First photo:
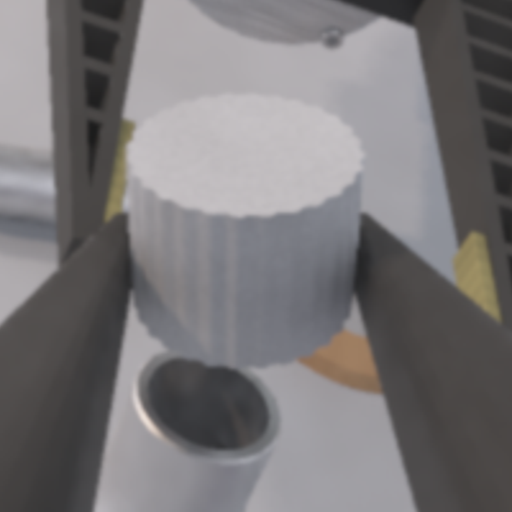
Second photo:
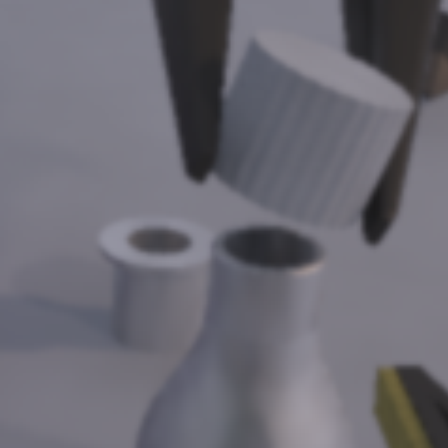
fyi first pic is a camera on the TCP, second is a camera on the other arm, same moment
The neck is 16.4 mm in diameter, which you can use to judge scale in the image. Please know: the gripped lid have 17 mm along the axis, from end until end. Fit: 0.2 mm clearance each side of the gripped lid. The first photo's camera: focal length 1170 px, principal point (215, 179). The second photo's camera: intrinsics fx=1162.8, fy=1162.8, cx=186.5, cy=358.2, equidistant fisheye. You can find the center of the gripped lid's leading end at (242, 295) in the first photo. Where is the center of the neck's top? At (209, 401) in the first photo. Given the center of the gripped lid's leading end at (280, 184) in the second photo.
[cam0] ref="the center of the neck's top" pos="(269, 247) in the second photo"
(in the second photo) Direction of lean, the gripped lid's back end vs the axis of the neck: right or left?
Right

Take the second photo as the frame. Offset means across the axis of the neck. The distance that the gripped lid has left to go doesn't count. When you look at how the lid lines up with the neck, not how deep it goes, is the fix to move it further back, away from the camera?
Yes

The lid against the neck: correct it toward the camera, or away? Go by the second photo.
away
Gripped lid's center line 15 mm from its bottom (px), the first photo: (244, 172)
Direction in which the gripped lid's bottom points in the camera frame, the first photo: [0.00, 0.84, 0.54]
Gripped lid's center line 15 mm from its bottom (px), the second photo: (326, 85)
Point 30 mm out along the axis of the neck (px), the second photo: (292, 40)
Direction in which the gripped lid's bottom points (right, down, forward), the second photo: [-0.36, 0.80, 0.47]
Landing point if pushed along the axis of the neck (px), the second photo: (272, 260)
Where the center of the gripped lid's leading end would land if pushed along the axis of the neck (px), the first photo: (210, 373)
